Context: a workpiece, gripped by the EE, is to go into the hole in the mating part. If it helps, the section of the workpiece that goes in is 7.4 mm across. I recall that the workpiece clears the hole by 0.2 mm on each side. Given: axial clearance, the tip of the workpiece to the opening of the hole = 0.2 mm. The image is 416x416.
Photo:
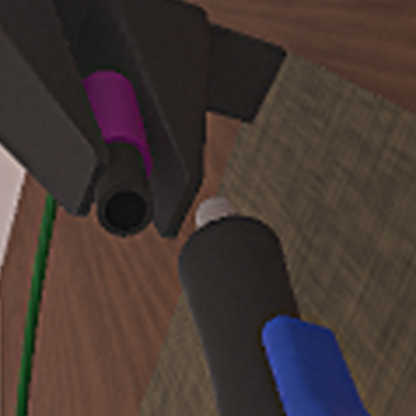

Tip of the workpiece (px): (215, 214)
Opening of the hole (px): (125, 210)
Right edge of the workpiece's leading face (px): (235, 208)
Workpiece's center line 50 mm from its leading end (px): (266, 383)
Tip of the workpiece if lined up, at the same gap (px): (125, 211)
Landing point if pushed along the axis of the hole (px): (215, 213)
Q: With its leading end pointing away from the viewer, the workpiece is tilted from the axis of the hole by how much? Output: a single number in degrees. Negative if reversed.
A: -1
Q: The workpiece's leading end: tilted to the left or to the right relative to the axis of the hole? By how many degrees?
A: Right, 1°
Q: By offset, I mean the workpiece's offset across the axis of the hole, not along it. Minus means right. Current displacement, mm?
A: -15.3 mm
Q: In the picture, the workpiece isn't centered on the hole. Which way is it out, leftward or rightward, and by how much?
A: Rightward, 15.3 mm
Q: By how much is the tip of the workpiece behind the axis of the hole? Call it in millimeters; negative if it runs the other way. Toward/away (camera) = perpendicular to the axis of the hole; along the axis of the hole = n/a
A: 5.7
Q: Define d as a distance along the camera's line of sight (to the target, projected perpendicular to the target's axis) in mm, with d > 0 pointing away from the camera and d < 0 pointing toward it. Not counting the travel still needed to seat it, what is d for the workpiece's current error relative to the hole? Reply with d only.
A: 5.7
